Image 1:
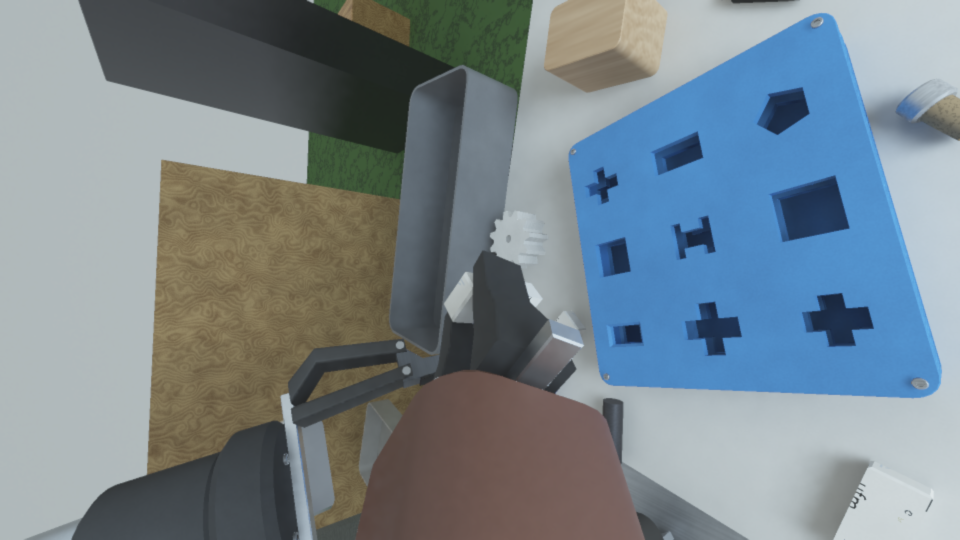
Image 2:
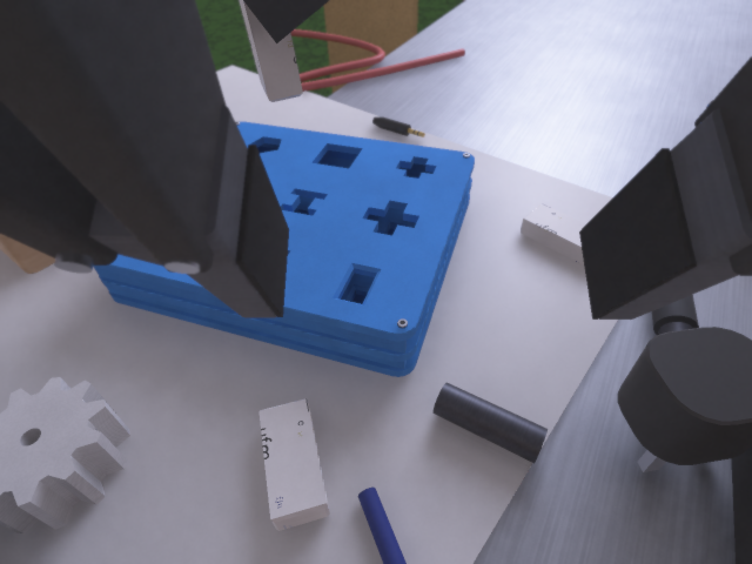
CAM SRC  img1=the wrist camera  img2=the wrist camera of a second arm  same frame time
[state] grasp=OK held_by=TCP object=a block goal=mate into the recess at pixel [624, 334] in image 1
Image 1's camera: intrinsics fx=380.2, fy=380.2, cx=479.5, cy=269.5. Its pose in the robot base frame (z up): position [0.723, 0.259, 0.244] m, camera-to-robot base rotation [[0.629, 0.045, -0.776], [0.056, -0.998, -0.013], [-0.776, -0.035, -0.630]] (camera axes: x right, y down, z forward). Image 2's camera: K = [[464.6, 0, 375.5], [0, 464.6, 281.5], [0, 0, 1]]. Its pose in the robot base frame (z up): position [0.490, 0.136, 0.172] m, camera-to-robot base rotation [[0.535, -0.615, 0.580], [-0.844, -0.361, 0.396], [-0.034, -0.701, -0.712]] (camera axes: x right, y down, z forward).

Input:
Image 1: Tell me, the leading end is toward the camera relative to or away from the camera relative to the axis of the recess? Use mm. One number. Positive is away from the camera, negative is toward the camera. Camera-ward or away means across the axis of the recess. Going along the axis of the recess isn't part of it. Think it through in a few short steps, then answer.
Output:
Image 1: leading end at x=526, y=305, recess at x=624, y=334
Image 2: leading end at x=281, y=91, recess at x=357, y=283
Let g be the gap along the axis, d the offset away from image 1's camera, and s the offset downward in image 1
s ≈ -20.0 mm
In image 1 it looks 40.7 mm out along the axis: 0.51 g + 0.86 d + 0.07 s = 40.7
In image 2 it looks 62.4 mm out along the axis: 0.7 g - 0.64 d - 0.3 s = 62.4
Solving: g = 81.3 mm, d = 0.8 mm
=> 0.8
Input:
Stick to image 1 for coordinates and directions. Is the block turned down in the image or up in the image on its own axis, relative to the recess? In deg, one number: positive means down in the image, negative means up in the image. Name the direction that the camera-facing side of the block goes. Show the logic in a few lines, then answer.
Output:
Across its leading end, its midline runs from x=517, y=317 to x=537, y=292
Matched to the recess, that would run from x=514, y=307 to x=540, y=302
So it's rolled about 37° up in the image
=> -37
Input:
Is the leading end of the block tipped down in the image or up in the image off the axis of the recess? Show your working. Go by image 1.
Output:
Leading end at x=526, y=305
30 mm back along its center line: x=480, y=299
If it were straight, that would be at x=478, y=306
The difference has a component of 6.9 px up in the image
At about 2.32 px/mm, that's 6.9 / 2.32 = 3.0 mm
Its rear end leans asin(3.0 / 30) = 6° that way, so its leading end points down in the image
=> Down
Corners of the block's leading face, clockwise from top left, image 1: x=532, y=286, x=541, y=299, x=521, y=323, x=513, y=310
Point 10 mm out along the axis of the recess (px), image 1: x=615, y=336
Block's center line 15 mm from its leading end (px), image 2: x=269, y=39
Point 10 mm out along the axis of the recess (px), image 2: x=356, y=266
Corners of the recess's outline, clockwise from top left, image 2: x=353, y=265, x=376, y=270, x=362, y=301, x=337, y=296
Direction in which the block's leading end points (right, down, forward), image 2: [0.11, 0.75, 0.65]
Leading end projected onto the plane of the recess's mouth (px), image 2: x=314, y=274
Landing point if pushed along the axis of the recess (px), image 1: x=618, y=302
